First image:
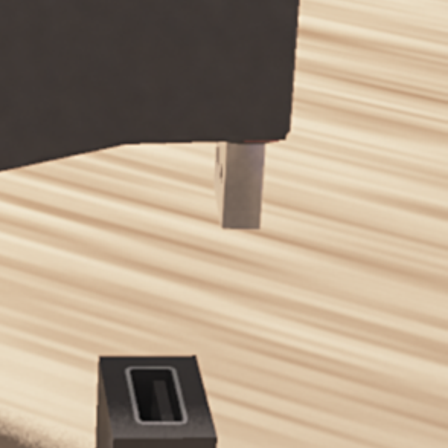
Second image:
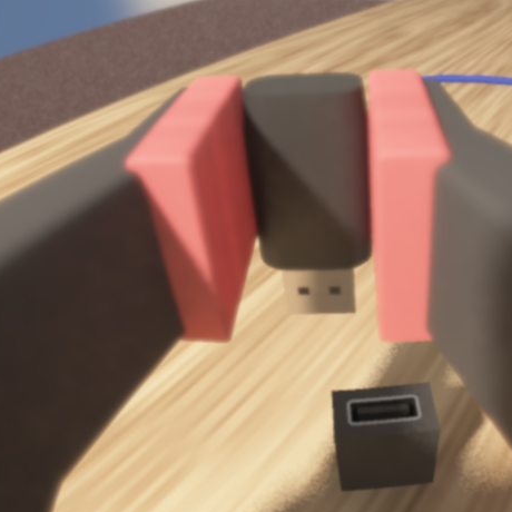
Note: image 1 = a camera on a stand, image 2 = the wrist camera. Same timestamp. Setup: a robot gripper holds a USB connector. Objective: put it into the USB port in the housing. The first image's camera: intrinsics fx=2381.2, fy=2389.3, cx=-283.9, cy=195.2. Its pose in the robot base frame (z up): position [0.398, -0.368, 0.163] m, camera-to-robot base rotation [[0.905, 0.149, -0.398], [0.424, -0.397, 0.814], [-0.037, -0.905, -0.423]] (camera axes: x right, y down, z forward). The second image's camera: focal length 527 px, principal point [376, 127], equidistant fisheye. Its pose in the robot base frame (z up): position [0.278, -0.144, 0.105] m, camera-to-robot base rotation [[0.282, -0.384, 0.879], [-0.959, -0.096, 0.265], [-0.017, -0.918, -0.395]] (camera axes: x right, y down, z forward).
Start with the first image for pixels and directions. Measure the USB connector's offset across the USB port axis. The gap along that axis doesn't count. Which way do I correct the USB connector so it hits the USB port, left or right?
left
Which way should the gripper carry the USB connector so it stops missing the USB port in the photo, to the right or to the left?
It should carry it to the left.
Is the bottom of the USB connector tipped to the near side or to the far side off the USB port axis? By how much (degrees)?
0°
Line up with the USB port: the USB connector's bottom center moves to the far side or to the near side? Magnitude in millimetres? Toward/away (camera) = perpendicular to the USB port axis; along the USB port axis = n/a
near side, 11.0 mm
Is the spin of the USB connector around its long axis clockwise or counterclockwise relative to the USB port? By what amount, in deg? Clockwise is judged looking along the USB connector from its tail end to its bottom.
clockwise, 3°
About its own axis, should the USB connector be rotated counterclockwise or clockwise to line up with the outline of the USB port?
counterclockwise
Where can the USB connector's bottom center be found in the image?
[236, 208]
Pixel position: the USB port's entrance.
[156, 395]
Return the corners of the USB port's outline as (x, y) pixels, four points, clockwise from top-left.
[128, 369], [171, 368], [184, 422], [139, 422]
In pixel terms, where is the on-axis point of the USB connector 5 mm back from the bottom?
[239, 169]
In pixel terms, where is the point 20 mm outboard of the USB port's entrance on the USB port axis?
[163, 242]
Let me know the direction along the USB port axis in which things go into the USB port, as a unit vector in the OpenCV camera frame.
[0.04, 0.91, 0.42]
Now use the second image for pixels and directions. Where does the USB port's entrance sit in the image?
[383, 410]
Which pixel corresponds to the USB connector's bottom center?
[322, 306]
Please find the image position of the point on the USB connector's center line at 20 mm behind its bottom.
[313, 212]
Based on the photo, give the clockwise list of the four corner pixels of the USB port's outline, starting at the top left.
[349, 402], [415, 396], [419, 417], [351, 423]
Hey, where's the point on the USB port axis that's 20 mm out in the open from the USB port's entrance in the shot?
[382, 339]
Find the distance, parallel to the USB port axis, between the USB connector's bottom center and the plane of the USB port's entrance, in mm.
19.5 mm
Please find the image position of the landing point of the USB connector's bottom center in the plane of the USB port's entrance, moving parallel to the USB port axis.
[330, 376]
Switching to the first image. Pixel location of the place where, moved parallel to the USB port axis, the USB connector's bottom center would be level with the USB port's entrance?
[227, 354]
